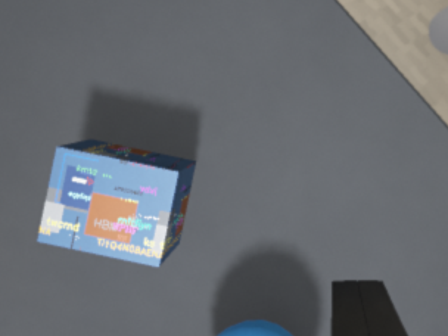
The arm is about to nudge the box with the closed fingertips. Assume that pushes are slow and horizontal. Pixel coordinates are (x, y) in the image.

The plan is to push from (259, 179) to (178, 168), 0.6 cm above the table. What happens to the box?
It slides, and turns counterclockwise by about 10° (seen from above).

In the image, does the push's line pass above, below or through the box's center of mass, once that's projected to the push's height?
Above it

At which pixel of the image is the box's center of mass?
(122, 198)

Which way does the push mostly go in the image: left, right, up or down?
left
